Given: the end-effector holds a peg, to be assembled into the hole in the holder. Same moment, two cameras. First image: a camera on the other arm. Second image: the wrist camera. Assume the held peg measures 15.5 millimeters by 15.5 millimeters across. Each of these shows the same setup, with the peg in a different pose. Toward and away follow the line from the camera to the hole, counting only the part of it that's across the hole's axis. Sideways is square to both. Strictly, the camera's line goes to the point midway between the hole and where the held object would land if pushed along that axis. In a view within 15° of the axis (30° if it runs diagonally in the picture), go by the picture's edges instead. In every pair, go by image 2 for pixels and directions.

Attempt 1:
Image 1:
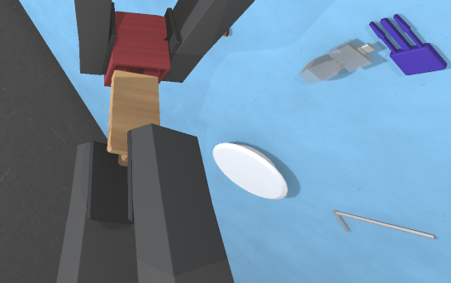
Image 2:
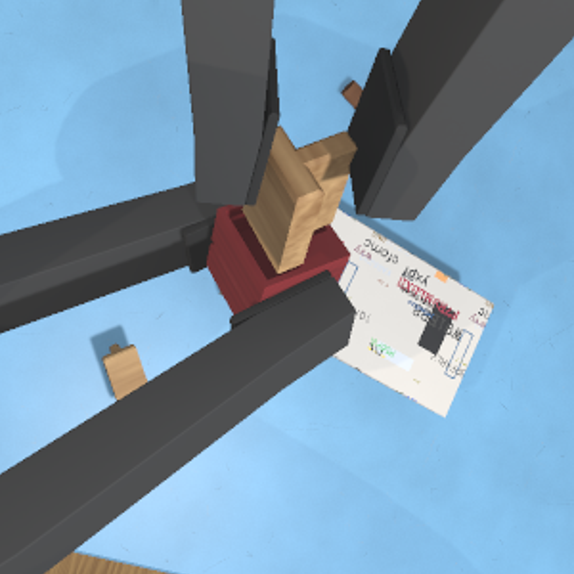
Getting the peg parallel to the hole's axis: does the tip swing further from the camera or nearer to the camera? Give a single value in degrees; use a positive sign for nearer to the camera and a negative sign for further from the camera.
8
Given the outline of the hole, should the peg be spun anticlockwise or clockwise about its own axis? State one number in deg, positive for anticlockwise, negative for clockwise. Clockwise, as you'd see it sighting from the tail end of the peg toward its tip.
1
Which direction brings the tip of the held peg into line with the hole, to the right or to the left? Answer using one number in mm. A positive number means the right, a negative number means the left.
-2
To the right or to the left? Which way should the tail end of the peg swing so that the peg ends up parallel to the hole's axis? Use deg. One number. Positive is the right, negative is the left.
2
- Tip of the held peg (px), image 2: (293,229)
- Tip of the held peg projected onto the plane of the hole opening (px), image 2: (291,233)

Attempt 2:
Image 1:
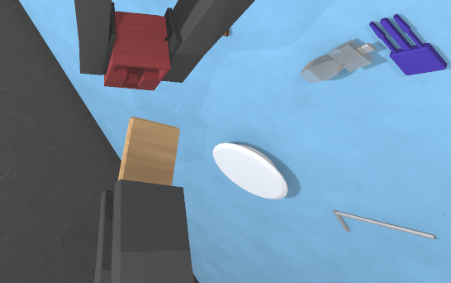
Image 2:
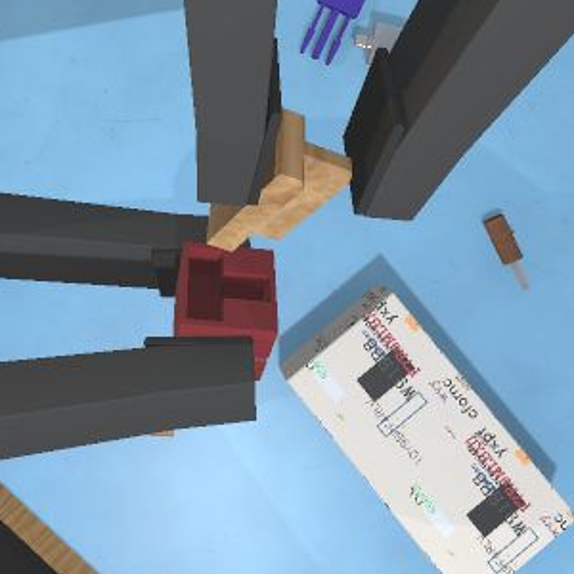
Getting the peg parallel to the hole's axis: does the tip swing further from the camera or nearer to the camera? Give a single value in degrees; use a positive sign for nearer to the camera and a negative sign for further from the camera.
4
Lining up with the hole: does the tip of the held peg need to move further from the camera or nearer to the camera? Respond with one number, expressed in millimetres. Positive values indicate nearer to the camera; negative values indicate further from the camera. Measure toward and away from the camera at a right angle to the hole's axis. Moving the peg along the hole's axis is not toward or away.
5
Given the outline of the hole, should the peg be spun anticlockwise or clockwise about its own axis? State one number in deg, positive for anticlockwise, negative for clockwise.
2
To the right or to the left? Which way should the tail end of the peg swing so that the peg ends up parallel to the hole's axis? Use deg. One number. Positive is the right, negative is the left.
-20
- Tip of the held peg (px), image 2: (242,222)
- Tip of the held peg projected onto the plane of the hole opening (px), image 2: (231,265)

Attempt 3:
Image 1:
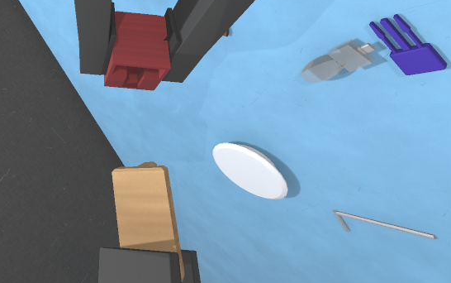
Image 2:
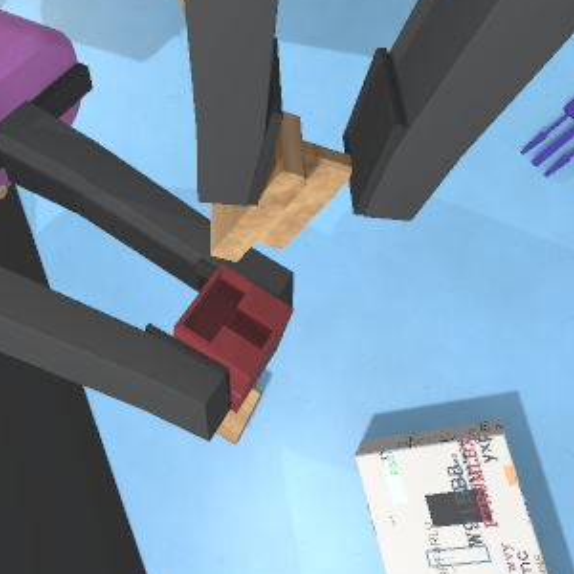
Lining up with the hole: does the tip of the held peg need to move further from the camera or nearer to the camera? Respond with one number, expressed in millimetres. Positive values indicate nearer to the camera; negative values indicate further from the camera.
2
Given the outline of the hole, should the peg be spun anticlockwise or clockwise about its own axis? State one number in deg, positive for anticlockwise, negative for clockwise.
-32
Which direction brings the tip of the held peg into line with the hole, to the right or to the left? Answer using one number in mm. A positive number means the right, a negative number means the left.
3
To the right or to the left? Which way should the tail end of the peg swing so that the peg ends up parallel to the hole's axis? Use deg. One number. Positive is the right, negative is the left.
-17
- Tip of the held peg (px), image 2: (244,233)
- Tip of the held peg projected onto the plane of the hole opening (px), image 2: (225,306)

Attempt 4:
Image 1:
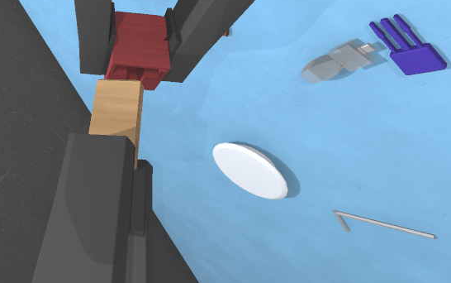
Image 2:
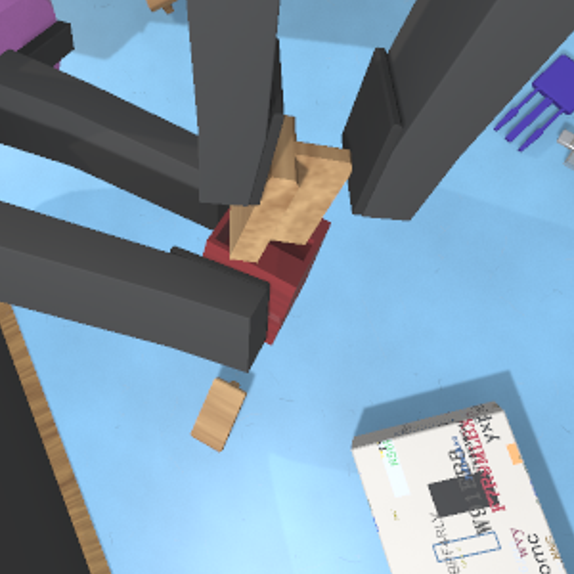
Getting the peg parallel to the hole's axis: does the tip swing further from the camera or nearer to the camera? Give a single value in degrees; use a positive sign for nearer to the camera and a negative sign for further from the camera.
7
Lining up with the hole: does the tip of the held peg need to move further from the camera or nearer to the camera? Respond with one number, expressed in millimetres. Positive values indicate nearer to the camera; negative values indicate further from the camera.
-4
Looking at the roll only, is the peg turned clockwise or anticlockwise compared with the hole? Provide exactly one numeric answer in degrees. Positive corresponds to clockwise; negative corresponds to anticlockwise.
-27
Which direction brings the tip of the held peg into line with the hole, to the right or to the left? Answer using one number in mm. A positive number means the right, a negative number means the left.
1
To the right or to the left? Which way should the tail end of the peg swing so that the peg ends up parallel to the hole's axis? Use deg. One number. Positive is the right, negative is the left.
-5
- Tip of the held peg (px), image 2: (266,231)
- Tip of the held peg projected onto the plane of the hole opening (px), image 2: (262,243)

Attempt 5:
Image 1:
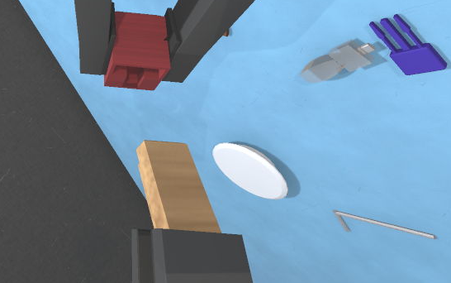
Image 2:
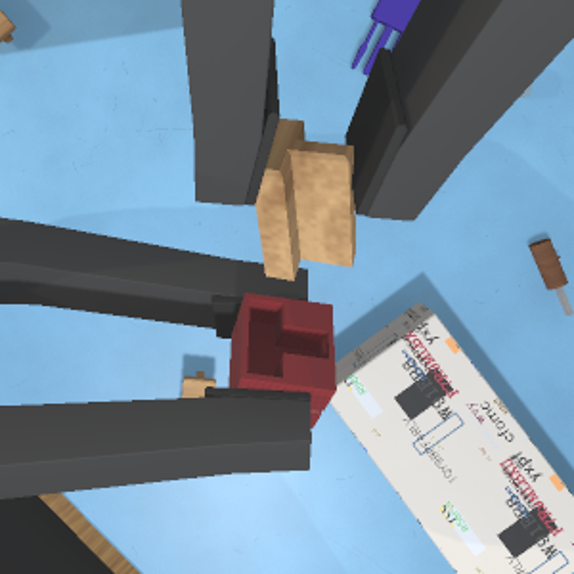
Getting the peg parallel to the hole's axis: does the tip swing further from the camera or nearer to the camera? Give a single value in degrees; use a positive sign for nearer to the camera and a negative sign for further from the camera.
-3
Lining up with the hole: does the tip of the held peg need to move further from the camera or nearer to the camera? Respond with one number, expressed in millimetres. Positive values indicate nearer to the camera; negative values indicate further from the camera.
5
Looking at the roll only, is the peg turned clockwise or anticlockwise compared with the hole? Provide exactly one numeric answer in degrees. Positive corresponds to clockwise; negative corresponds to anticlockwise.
14
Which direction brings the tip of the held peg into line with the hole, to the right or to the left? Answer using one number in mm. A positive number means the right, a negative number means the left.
2
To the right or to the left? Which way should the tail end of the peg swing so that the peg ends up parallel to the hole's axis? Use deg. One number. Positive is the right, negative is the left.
18
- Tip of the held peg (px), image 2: (314,255)
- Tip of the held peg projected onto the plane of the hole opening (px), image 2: (288,317)
